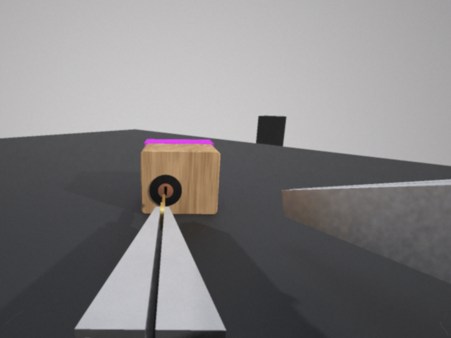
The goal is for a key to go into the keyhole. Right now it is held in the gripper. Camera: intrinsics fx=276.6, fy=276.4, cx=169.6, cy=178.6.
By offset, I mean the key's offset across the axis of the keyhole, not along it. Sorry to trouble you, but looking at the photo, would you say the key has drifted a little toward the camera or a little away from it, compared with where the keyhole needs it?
away
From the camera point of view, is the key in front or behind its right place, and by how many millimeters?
Behind, 2.3 mm
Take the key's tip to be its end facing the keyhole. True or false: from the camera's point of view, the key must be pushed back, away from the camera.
False
